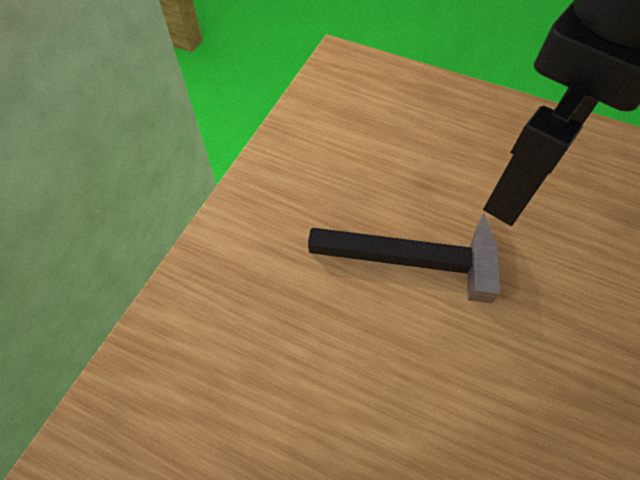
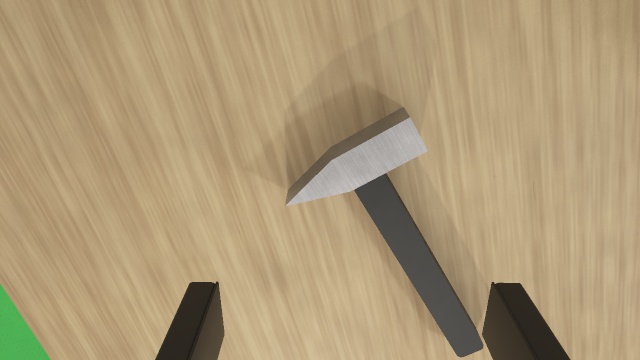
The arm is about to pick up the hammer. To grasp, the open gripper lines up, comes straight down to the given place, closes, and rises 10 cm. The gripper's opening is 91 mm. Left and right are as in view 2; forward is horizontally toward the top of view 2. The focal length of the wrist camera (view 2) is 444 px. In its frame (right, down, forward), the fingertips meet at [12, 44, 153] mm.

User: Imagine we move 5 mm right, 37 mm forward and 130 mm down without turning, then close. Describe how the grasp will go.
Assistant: It slips out as the fingers close.

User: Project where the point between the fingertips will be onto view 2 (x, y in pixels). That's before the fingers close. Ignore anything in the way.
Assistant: [351, 106]

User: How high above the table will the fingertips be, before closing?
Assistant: 5 mm
